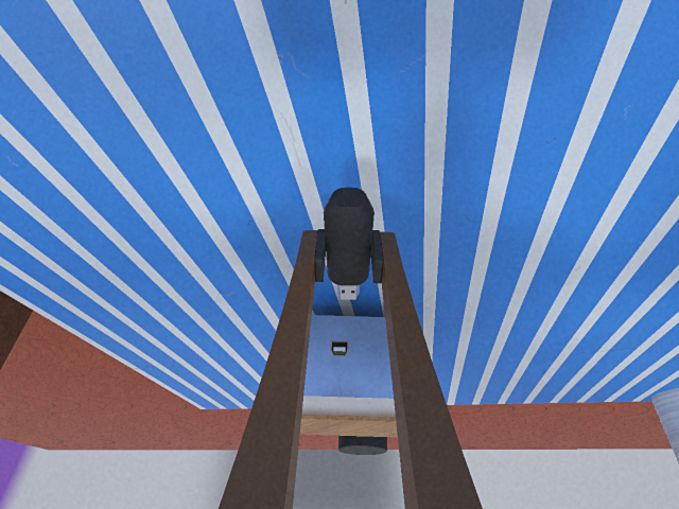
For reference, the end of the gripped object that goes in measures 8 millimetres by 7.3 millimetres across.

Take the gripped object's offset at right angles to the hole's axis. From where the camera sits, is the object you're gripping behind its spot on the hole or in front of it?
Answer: In front
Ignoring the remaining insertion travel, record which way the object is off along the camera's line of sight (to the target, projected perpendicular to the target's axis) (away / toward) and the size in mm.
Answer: Toward, 7.7 mm
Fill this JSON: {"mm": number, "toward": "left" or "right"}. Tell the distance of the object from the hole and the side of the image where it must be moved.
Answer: {"mm": 2.8, "toward": "left"}
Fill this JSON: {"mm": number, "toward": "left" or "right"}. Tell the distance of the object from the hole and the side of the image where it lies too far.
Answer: {"mm": 2.8, "toward": "right"}
